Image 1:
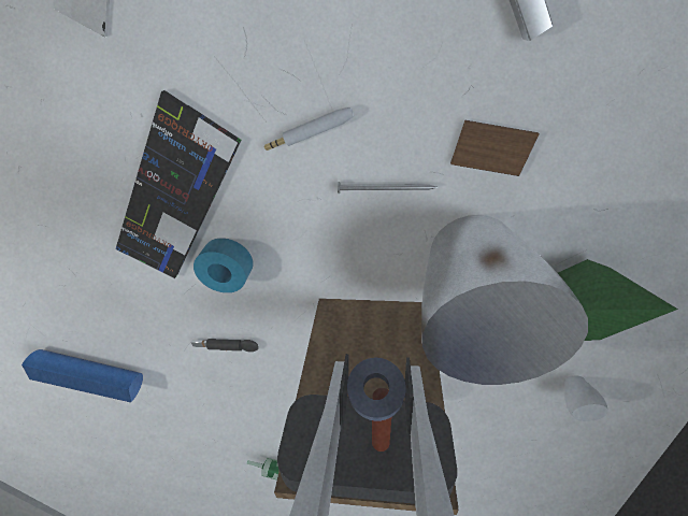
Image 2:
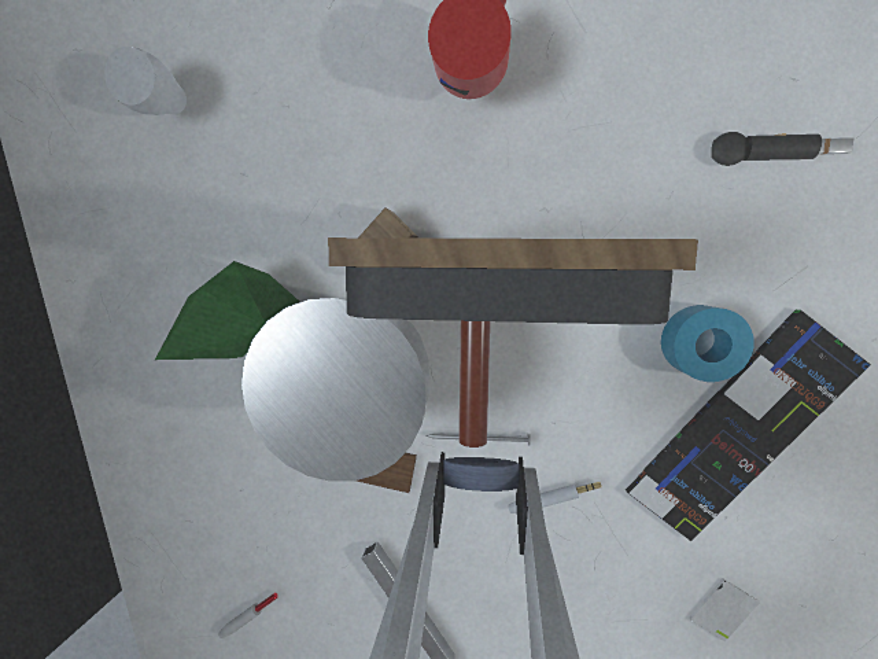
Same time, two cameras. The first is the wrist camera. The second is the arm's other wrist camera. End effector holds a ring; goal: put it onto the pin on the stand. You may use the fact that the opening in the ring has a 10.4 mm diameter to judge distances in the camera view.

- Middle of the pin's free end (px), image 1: (382, 397)
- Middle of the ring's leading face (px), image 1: (376, 390)
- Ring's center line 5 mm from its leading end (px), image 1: (376, 387)
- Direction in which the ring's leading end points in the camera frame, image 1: [0.07, 0.56, 0.83]
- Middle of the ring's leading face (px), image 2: (481, 461)
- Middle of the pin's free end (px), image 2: (472, 441)
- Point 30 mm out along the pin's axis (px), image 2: (470, 531)
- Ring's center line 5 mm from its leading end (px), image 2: (480, 478)
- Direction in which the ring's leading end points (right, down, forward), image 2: [0.03, -0.99, 0.16]
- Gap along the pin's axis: 5.8 mm
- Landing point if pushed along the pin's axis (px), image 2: (481, 443)
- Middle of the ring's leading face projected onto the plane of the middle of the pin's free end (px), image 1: (376, 398)
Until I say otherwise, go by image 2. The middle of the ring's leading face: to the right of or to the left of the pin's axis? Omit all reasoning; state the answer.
Right
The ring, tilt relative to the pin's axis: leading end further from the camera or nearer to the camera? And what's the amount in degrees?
19° further
